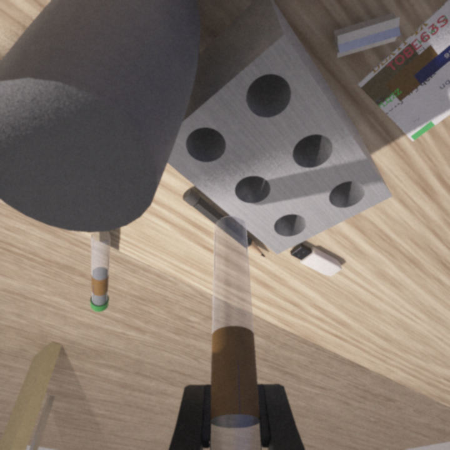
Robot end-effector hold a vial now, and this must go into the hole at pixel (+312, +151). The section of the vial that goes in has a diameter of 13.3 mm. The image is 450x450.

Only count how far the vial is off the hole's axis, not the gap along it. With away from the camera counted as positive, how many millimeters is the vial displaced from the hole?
18.0 mm

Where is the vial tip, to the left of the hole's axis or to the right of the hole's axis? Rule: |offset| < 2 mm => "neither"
left

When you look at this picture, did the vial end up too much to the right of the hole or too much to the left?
left

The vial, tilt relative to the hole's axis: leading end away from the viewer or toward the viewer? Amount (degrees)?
0°
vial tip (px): (230, 226)
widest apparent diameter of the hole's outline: 41 px
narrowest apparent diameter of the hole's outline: 32 px
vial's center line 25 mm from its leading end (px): (231, 275)
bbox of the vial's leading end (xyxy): [216, 216, 244, 235]
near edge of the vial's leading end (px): (227, 216)
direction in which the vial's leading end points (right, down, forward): [-0.01, -0.72, 0.70]
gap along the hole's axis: 16.3 mm
